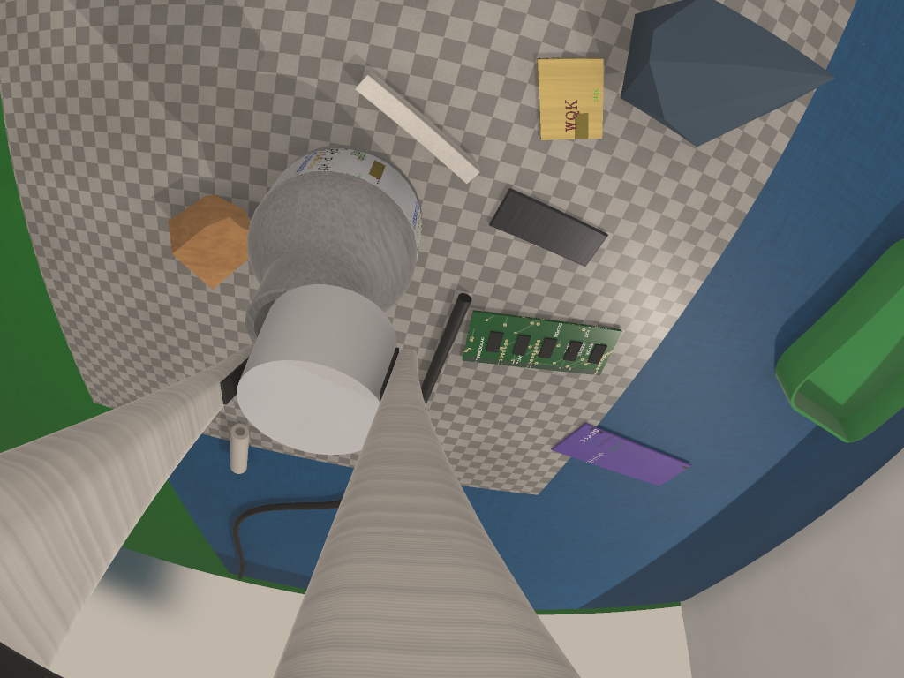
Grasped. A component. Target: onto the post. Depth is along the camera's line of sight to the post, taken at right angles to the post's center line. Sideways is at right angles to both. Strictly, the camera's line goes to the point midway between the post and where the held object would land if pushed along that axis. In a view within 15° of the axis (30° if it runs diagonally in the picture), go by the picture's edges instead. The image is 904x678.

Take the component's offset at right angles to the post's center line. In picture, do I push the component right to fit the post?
No
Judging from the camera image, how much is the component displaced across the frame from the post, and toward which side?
10 mm toward the right
